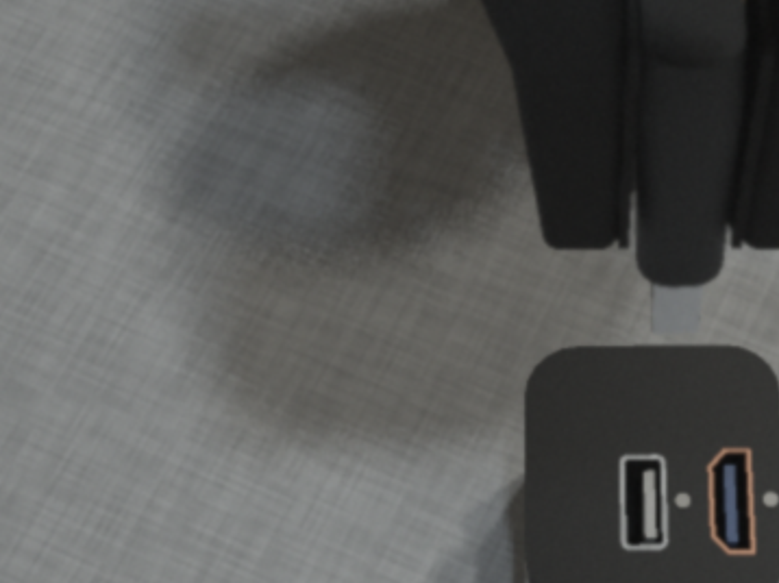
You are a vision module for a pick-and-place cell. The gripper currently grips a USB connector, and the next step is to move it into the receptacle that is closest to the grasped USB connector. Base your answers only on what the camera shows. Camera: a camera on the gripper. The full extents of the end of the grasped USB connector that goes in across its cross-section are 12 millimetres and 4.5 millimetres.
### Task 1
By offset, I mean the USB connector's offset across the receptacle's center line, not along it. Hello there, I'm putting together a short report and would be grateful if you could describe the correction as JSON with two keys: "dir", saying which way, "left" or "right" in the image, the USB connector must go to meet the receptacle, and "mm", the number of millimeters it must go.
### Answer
{"dir": "left", "mm": 1.0}

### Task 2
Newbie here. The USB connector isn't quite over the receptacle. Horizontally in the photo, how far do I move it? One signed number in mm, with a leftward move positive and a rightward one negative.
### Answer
+1.0 mm

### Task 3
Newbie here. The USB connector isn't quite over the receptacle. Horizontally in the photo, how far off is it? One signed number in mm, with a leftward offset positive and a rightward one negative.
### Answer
-1.0 mm
